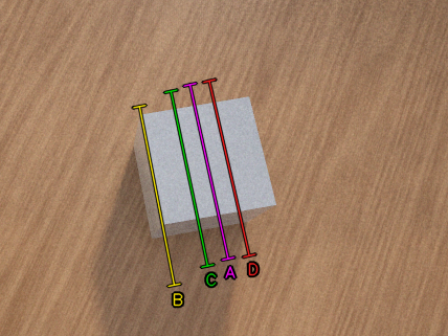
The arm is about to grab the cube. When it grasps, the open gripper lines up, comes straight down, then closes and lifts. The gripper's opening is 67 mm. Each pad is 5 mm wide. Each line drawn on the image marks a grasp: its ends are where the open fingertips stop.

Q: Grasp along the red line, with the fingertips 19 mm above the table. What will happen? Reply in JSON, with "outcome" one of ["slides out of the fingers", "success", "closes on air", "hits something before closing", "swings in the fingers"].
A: {"outcome": "success"}
